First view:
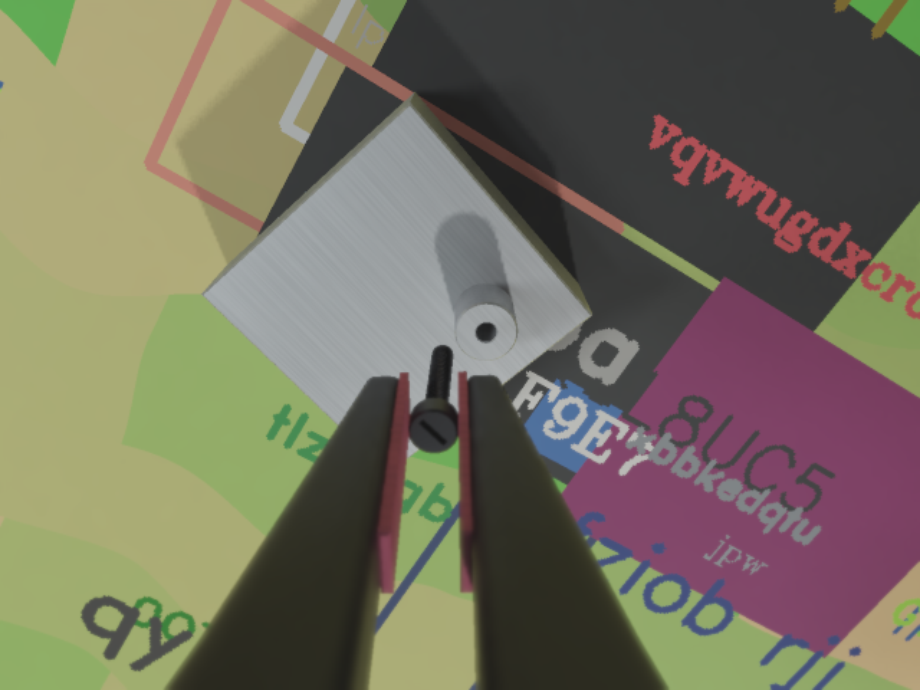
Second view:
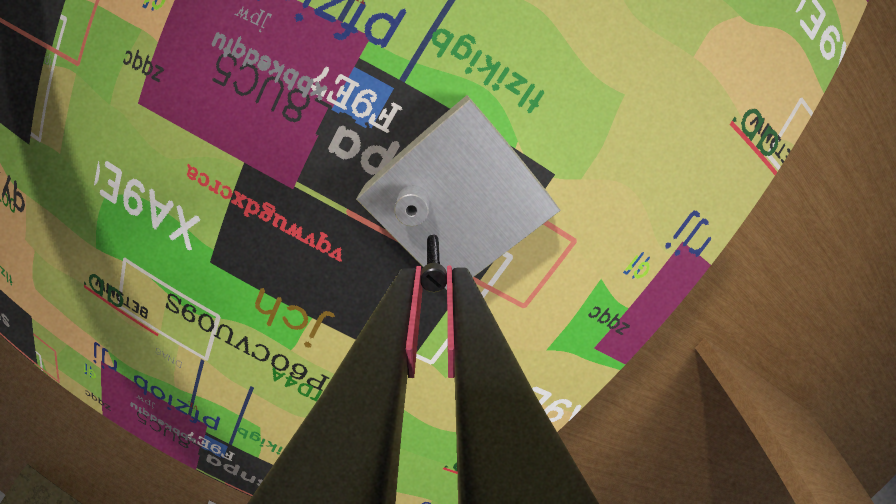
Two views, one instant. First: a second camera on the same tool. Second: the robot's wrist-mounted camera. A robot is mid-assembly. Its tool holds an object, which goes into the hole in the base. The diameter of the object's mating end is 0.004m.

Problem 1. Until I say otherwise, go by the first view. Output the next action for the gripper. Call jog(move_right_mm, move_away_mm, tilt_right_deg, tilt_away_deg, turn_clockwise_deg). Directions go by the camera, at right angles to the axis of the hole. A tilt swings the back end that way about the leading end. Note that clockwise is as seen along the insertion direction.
jog(8.5, 3.7, 2, 0, 0)
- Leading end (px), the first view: [442, 354]
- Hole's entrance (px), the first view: [486, 332]
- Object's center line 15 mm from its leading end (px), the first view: [438, 390]
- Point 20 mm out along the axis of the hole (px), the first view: [490, 372]
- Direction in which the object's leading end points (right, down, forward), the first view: [0.03, -0.38, 0.92]
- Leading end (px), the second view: [432, 239]
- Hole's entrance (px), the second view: [411, 210]
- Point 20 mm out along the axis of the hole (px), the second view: [406, 231]
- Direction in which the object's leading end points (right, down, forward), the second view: [-0.04, -0.42, 0.91]
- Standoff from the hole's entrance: 19.3 mm
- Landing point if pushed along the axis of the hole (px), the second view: [434, 219]
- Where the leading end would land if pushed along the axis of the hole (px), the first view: [443, 317]
